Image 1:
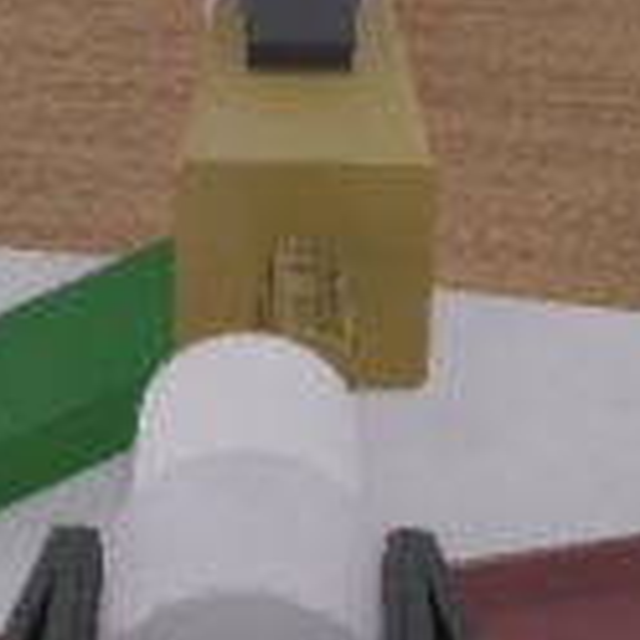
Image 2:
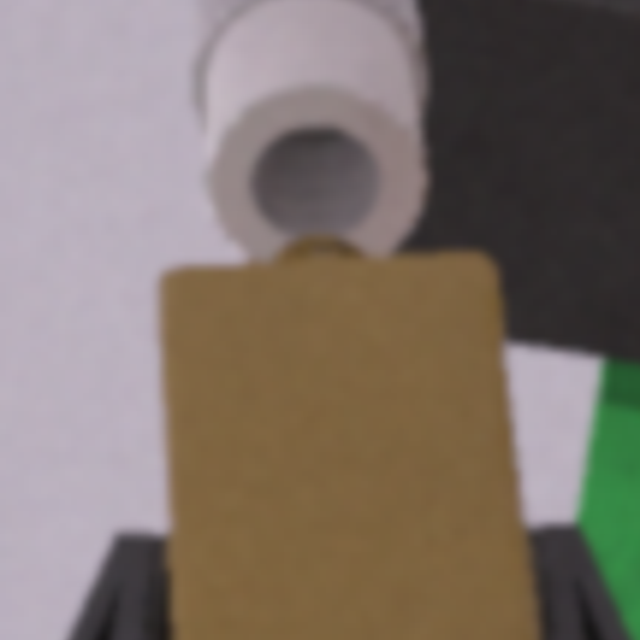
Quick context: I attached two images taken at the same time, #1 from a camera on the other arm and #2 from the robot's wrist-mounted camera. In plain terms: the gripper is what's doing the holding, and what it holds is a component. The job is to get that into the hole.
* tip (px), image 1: (305, 378)
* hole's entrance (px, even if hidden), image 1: (248, 425)
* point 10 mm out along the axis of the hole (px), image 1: (249, 370)
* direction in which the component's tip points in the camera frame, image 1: [-0.01, 0.58, -0.81]
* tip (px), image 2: (320, 281)
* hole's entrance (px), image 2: (315, 184)
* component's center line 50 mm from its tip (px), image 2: (348, 619)
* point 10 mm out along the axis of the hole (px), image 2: (319, 235)
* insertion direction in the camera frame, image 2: [-0.04, -0.59, 0.80]
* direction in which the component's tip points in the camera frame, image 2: [-0.05, -0.59, 0.80]
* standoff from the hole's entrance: 0.9 cm
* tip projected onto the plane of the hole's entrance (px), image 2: (316, 235)
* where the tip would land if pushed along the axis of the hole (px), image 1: (305, 425)
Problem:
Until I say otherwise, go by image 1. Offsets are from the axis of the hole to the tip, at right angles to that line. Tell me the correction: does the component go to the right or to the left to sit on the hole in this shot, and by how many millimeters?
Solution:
To the left, 5 millimeters
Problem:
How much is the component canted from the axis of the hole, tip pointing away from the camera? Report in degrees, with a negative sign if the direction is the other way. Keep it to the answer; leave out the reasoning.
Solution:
0
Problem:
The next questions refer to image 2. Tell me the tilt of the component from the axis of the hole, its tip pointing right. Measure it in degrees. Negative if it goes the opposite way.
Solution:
0
